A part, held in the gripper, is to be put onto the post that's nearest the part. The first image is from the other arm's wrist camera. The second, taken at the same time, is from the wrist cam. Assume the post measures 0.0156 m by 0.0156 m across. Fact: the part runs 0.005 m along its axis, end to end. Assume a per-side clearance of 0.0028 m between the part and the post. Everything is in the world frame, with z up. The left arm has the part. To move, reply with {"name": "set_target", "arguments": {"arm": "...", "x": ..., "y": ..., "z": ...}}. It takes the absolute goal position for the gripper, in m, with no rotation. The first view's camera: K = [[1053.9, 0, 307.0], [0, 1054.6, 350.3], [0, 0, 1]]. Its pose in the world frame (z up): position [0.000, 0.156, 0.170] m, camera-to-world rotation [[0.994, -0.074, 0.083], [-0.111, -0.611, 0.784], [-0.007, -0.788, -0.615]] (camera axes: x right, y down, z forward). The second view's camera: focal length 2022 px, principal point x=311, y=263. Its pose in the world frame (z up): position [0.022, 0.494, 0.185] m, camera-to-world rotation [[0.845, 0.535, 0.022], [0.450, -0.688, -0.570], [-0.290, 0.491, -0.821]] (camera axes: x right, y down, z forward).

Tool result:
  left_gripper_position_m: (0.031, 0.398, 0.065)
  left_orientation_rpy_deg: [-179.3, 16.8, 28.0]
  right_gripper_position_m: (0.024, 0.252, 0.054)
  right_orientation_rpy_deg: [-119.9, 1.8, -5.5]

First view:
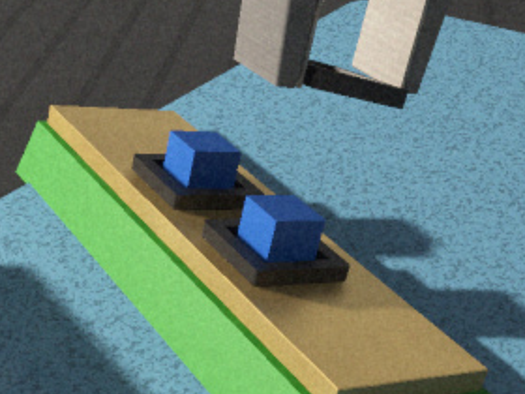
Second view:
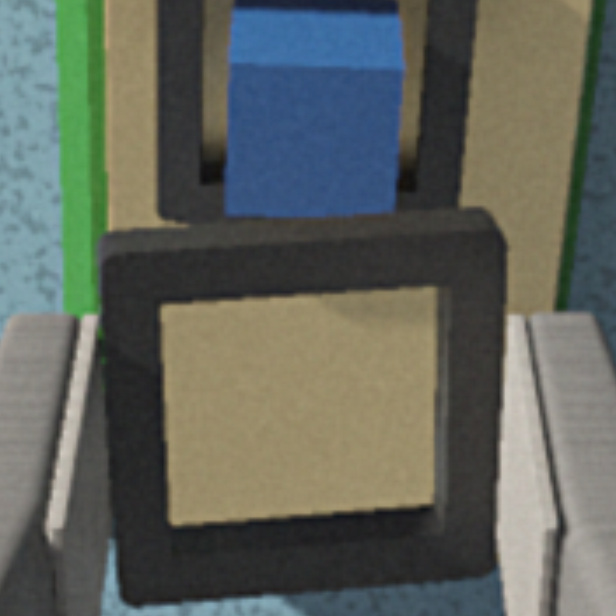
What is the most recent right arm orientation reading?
[-119.9, 1.8, -5.5]

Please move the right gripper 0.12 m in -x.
{"name": "set_target", "arguments": {"arm": "right", "x": -0.096, "y": 0.252, "z": 0.054}}
